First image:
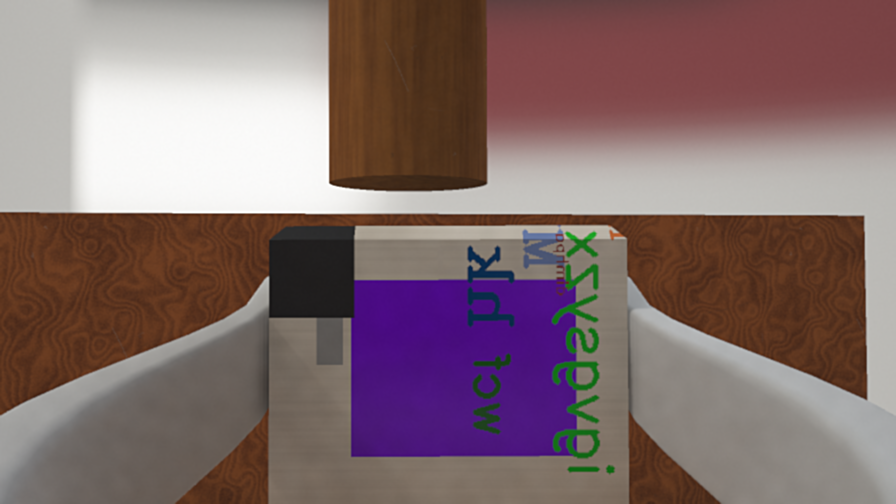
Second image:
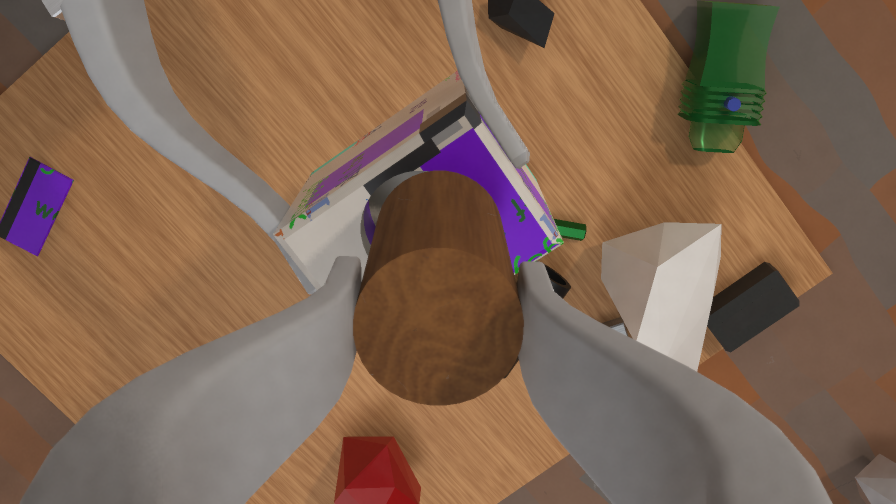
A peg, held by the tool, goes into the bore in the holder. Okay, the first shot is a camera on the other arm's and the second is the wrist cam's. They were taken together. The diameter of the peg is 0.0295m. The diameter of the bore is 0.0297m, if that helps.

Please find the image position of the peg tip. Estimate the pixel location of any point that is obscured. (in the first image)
(408, 183)
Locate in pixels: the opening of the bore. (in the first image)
(435, 231)
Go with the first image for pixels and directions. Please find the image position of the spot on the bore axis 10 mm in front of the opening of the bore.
(435, 177)
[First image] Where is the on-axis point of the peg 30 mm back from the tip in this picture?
(408, 24)
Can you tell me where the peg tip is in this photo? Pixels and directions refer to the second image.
(439, 231)
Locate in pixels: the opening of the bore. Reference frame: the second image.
(421, 229)
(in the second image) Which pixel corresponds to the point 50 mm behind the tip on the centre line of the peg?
(438, 312)
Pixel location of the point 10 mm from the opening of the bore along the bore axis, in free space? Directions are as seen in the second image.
(420, 242)
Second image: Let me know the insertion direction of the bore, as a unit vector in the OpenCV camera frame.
[-0.01, -0.31, 0.95]
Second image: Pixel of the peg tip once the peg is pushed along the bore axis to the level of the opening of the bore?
(439, 221)
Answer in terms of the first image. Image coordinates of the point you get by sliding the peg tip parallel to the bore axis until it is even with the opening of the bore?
(408, 231)
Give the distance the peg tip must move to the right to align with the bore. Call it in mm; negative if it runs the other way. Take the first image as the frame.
+5.0
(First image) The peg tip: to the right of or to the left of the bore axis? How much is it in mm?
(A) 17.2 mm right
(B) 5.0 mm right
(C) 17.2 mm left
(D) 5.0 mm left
D
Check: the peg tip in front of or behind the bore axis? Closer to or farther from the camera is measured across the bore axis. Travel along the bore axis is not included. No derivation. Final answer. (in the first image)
behind
